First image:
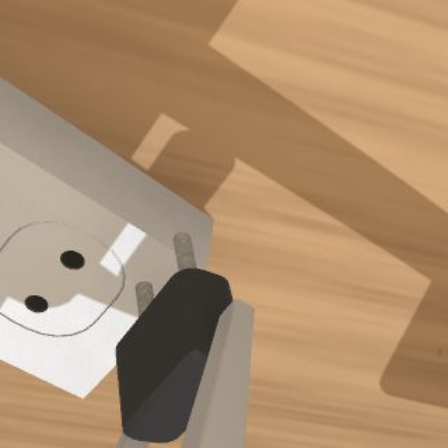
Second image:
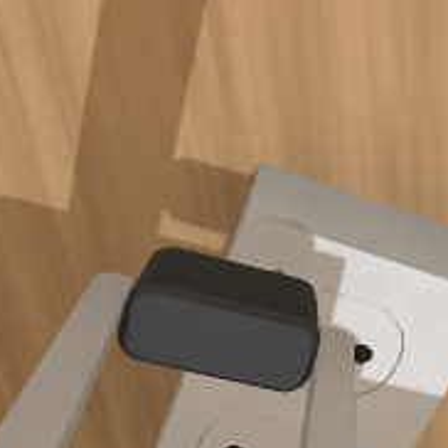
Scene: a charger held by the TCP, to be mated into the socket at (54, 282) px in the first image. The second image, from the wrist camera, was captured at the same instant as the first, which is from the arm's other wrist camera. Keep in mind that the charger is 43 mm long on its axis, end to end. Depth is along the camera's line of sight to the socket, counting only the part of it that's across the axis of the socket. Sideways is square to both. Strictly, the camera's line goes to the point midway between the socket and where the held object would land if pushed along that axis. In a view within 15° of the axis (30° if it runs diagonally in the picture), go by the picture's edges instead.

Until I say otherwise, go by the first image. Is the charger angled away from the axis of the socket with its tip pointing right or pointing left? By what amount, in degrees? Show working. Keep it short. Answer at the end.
Tip at (162, 262)
30 mm back along its center line: (177, 355)
If it were straight, that would be at (142, 341)
The difference has a component of 38.7 px right
At about 4.56 px/mm, that's 38.7 / 4.56 = 8.5 mm
Its back end leans asin(8.5 / 30) = 16° that way, so its tip points left
Final answer: 16 degrees left
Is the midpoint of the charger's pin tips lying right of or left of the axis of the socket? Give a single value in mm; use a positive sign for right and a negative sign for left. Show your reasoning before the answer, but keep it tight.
Tip at (162, 262), socket at (54, 282)
Gap along the axis ≈ 4.4 mm
Pushed straight in, it lands at (164, 252)
Its miss has a component of 94.1 px right
Scale that way ≈ 4.0 px/mm
Offset = 94.1 / 4.0 = 23.5 mm
Final answer: 23.5
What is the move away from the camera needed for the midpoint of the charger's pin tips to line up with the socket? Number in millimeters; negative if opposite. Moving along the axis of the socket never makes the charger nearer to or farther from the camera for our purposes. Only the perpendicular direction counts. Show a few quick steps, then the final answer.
The first image: tip at (162, 262), socket at (54, 282)
The second image: tip at (236, 267), socket at (324, 343)
Let g be the gap along the axis, d the offset away from the first image's camera, and s the offset to the right in the first image
s ≈ 23.5 mm
In the first image it looks -14.4 mm out along the axis: 0.66 g + 0.75 d - 0.07 s = -14.4
In the second image it looks -21.3 mm across the axis (right is positive): 1.0 d - 0.02 s = -21.3
Solving: g = 4.3 mm, d = -20.8 mm
Final answer: 20.8
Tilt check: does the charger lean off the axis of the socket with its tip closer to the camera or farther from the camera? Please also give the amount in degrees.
5 degrees closer
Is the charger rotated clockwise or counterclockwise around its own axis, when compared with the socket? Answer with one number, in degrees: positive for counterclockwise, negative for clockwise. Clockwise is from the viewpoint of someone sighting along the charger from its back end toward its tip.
4
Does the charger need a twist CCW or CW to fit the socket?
It needs a 4° twist CW.
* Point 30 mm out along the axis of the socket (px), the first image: (18, 361)
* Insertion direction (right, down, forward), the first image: [-0.07, -0.59, 0.80]
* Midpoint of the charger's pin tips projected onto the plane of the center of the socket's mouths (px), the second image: (239, 256)
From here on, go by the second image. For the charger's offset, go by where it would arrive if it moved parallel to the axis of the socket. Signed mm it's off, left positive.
23.2 mm
